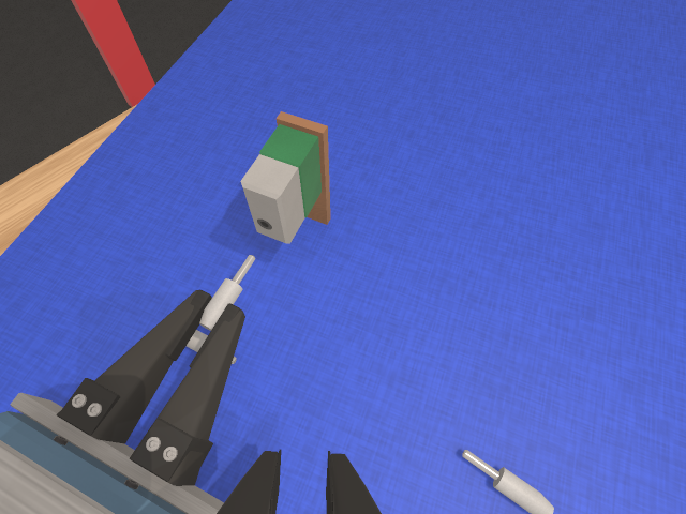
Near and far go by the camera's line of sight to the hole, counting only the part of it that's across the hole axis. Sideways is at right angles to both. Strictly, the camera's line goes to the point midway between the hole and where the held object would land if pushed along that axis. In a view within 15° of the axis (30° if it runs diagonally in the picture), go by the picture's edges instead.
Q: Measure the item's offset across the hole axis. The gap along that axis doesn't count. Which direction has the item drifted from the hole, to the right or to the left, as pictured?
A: It has drifted to the right.

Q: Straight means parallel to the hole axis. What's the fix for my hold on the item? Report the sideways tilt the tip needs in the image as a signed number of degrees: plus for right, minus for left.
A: -2°

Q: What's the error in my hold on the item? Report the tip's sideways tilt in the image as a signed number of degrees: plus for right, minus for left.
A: 2°

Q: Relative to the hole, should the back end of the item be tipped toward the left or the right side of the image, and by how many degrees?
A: Toward the right side, 2 degrees

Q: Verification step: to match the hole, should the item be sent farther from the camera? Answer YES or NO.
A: NO

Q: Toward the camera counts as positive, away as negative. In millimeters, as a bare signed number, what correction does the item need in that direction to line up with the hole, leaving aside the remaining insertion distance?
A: 9.1

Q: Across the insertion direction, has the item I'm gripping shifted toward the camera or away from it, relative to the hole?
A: It has shifted away from the camera.
